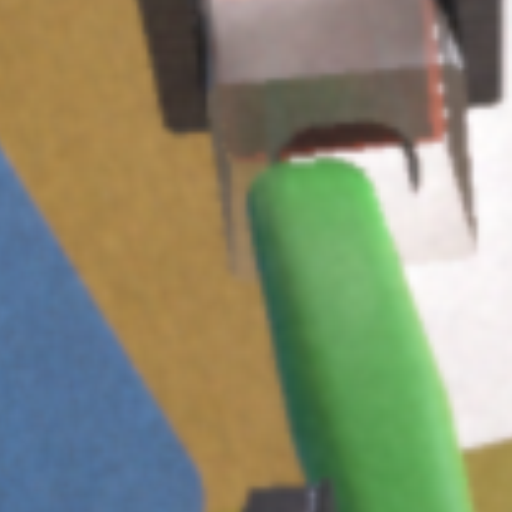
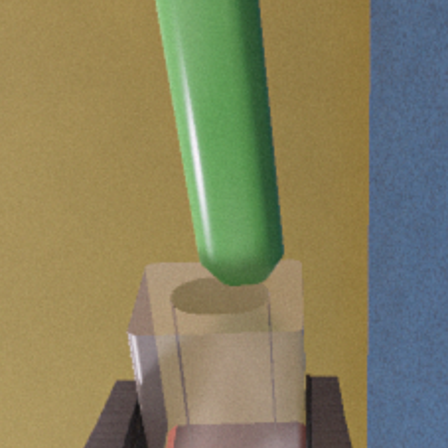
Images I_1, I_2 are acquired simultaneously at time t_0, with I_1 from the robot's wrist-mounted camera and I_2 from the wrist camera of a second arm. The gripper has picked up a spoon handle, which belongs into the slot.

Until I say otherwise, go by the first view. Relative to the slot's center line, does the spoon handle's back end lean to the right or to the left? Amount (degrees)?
3° right
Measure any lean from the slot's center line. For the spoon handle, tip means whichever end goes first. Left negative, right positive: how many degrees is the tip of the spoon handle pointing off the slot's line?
-3°
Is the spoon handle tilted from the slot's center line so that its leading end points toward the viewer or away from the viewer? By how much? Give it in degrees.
1° away
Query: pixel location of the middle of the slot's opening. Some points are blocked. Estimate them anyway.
(346, 175)
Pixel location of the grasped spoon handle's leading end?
(307, 188)
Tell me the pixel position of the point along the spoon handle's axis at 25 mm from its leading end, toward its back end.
(331, 277)
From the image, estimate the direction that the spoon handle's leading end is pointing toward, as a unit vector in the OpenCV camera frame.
[-0.23, -0.45, 0.86]
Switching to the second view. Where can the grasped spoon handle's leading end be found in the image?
(244, 276)
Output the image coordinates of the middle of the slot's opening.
(220, 295)
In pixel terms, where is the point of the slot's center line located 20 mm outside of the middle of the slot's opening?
(209, 183)
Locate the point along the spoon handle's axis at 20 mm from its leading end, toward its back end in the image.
(229, 162)
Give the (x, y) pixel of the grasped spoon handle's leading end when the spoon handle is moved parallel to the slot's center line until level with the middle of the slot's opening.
(246, 295)
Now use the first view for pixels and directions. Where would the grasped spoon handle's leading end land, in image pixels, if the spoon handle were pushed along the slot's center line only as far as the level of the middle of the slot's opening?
(305, 176)
